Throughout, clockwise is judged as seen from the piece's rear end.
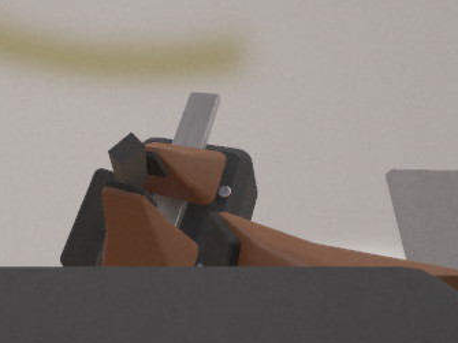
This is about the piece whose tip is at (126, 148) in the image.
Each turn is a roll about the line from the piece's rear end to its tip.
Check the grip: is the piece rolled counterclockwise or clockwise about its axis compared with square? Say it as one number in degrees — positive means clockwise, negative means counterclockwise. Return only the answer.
-30
